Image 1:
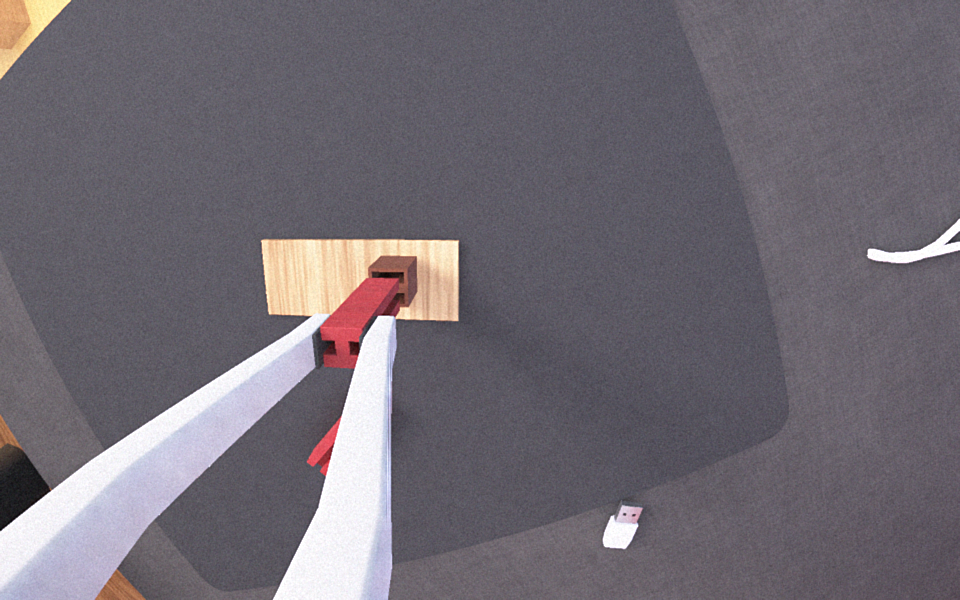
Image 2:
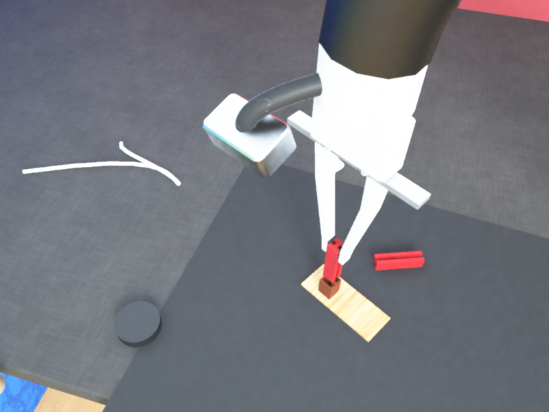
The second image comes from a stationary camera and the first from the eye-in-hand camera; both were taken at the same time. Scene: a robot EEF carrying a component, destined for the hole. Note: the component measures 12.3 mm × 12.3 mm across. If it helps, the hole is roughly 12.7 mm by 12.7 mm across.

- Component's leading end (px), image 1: [383, 294]
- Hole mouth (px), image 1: [388, 287]
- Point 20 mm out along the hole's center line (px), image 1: [375, 304]
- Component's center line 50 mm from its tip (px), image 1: [343, 346]
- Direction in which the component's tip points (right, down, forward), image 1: [0.05, -0.31, 0.95]
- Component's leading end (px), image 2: [331, 275]
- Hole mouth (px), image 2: [330, 279]
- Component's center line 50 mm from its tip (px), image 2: [336, 245]
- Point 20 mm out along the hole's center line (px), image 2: [332, 268]
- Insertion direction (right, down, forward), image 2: [-0.01, 0.64, 0.77]
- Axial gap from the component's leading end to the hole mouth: 8.1 mm
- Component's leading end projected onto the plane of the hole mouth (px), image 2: [330, 279]
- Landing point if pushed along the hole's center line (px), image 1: [387, 287]
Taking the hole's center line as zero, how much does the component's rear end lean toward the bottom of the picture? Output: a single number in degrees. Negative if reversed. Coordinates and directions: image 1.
0.0
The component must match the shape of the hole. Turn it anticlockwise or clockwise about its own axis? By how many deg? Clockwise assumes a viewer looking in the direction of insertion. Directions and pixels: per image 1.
0.0°
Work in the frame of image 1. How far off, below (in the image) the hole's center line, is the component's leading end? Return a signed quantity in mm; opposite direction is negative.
0.0
